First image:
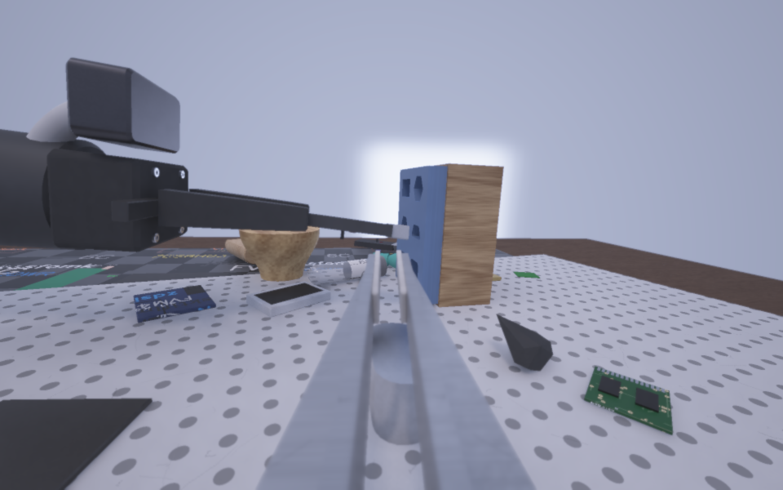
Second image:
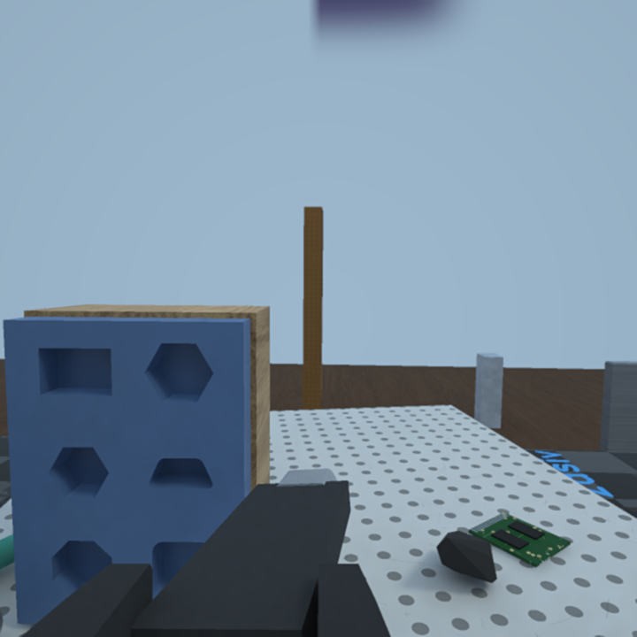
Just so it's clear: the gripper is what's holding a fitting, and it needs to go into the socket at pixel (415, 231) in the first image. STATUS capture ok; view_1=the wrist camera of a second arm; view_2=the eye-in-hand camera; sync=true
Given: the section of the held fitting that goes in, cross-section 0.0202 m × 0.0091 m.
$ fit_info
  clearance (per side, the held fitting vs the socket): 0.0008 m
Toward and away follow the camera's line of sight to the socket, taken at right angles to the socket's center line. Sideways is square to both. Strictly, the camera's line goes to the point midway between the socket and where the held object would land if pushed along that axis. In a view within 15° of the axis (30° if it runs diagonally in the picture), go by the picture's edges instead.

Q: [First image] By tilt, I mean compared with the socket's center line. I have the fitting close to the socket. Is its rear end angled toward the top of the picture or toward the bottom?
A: Top
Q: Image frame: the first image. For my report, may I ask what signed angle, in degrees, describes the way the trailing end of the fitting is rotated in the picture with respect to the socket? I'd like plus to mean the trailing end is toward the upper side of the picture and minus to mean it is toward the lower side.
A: +7°
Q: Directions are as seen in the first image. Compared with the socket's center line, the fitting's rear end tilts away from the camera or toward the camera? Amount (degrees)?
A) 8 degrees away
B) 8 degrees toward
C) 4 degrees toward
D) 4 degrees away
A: A
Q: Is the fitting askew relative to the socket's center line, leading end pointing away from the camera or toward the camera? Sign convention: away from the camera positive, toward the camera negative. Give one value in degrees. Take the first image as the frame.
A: -8
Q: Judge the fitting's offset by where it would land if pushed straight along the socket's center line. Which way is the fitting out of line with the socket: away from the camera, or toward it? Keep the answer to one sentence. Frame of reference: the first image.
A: It is out of line toward the camera.
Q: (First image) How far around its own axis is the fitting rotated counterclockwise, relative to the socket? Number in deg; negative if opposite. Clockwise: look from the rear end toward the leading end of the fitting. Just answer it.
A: 6
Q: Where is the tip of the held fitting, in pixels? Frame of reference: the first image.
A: [407, 232]
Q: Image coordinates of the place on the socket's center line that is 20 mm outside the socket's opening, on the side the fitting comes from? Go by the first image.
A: [392, 231]
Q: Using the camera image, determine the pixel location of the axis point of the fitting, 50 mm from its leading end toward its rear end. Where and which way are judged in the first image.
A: [331, 222]
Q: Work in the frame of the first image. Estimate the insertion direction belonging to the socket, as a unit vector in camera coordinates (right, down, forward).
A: [0.97, -0.01, 0.24]
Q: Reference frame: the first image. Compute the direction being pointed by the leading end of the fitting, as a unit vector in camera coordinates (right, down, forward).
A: [0.99, 0.13, 0.11]
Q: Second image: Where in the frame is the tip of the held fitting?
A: [310, 484]
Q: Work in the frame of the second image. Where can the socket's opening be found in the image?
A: [180, 473]
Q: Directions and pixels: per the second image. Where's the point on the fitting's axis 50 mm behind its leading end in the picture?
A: [264, 567]
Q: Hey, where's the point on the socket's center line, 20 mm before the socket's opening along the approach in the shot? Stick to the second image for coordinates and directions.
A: [160, 500]
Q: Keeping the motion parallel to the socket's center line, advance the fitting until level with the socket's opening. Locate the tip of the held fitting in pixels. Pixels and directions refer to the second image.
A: [312, 457]
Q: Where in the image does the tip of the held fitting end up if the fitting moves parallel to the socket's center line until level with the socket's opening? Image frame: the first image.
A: [436, 232]
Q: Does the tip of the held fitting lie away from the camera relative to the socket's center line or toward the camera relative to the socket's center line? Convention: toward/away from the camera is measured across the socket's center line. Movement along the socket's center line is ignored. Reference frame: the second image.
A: Toward
